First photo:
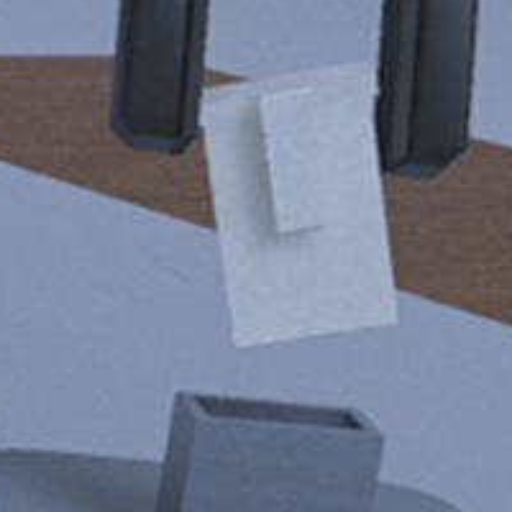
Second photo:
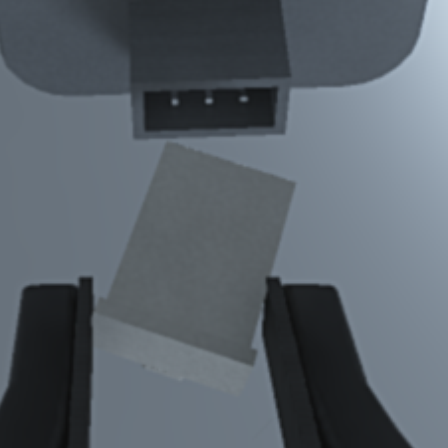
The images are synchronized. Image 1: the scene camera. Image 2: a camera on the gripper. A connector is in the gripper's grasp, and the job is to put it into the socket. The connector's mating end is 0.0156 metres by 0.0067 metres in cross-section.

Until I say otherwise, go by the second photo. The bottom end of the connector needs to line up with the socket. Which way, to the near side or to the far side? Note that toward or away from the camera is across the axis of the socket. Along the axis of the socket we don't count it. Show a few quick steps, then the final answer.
The second photo: tip at (226, 176), socket at (209, 109)
The first photo: tip at (313, 329), socket at (279, 413)
Let g be the gap along the axis, d the offset away from the second photo's camera, and s the offset to the right in the second photo
s ≈ 1.3 mm
In the second photo it looks 8.0 mm out along the axis: 0.74 g + 0.68 d = 8.0
In the first photo it looks 8.8 mm out along the axis: 0.97 g - 0.23 d + 0.09 s = 8.8
Solving: g = 9.3 mm, d = 1.6 mm
So: Near side
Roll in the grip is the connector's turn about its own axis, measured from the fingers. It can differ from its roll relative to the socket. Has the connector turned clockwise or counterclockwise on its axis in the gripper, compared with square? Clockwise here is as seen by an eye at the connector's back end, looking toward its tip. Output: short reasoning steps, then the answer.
Across its tip, its midline runs from (163, 156) to (289, 197)
Square in the fingers, that would run from (162, 161) to (291, 192)
So it's rolled about 7° clockwise
So: Clockwise
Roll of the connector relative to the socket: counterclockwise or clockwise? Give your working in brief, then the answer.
Across its tip, its midline runs from (163, 156) to (289, 197)
Matched to the socket, that would run from (162, 163) to (291, 190)
So it's rolled about 10° clockwise
So: Clockwise
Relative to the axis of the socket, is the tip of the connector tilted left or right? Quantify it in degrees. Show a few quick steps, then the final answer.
Tip at (226, 176)
20 mm back along its center line: (180, 316)
If it were straight, that would be at (237, 323)
The difference has a component of 56.7 px left
At about 9.42 px/mm, that's 56.7 / 9.42 = 6.0 mm
Its back end leans asin(6.0 / 20) = 17° that way, so its tip points right
So: 17 deg right
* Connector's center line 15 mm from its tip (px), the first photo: (294, 182)
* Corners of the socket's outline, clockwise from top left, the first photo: (192, 396), (348, 410), (367, 430), (208, 416)
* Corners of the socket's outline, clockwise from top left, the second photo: (142, 91), (278, 86), (274, 127), (144, 131)
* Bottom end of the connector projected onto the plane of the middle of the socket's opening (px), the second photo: (221, 118)
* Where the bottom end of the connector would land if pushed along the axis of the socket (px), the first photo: (297, 419)
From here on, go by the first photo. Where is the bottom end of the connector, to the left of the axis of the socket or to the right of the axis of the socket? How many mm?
1.9 mm right
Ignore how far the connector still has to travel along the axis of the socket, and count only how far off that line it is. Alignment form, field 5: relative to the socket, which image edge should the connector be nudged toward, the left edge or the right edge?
Left edge
